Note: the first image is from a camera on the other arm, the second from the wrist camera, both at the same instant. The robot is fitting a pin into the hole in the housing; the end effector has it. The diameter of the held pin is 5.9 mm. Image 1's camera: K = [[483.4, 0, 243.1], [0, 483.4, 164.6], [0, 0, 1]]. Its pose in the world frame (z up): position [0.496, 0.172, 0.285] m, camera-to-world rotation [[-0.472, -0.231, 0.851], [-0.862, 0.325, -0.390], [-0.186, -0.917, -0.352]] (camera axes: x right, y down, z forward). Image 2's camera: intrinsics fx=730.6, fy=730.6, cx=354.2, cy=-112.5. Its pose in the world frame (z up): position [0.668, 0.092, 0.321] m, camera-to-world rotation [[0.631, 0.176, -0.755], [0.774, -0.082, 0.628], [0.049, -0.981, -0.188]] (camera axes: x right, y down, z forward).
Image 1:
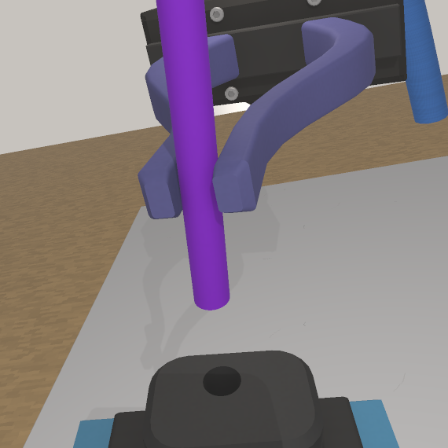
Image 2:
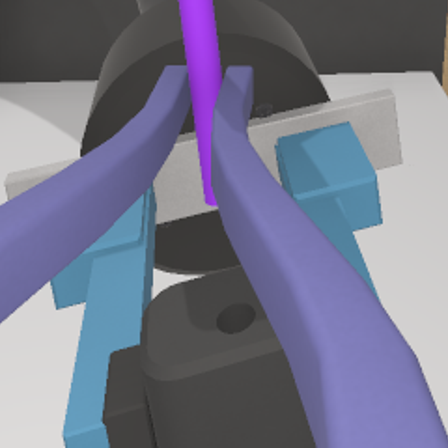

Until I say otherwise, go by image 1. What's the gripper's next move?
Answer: Swing the pin's rear end 2° right and 4° away from the camera, pivoting on its tip. Shift the pin 0.9 mm right and 4.5 mm away from the camera. Then slide it straight in.
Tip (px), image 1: [212, 297]
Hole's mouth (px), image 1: [222, 380]
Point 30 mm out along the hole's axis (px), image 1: [214, 241]
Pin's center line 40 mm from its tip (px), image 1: [185, 51]
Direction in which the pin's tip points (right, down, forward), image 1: [0.06, 0.90, 0.42]
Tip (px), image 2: [220, 197]
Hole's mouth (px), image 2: [235, 317]
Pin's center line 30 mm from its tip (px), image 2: [201, 42]
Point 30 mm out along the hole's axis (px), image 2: [211, 173]
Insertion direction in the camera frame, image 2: [0.11, 0.97, 0.21]
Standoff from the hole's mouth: 22.2 mm
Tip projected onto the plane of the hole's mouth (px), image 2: [237, 299]
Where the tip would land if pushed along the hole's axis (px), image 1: [218, 400]
